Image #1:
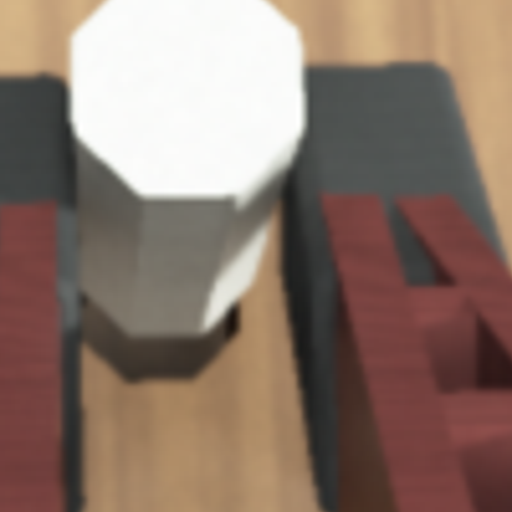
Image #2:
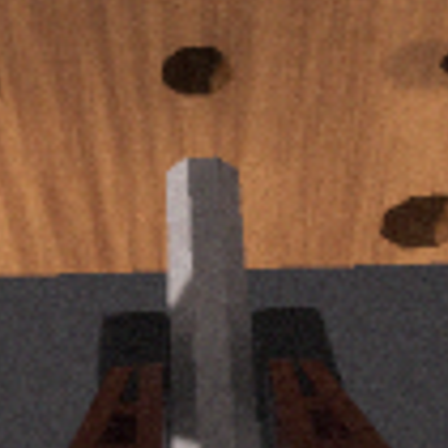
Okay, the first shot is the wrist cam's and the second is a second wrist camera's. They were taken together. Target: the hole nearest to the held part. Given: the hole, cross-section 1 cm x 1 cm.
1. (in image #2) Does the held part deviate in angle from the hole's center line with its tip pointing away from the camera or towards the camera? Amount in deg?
0°

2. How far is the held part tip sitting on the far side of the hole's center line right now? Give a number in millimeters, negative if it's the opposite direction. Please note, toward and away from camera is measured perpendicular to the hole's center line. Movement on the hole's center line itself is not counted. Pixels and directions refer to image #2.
0.1
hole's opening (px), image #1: [156, 299]
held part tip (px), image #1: [163, 248]
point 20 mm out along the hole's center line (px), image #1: [163, 249]
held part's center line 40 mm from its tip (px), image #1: [183, 110]
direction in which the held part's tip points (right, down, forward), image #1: [0.04, 0.28, 0.96]
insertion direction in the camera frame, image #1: [0.04, 0.28, 0.96]
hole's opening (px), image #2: [197, 71]
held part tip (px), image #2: [202, 180]
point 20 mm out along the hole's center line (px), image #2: [202, 181]
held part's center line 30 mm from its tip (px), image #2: [211, 377]
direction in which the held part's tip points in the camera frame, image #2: [0.00, -0.78, 0.63]
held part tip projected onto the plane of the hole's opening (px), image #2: [197, 71]
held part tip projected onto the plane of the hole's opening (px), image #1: [156, 298]
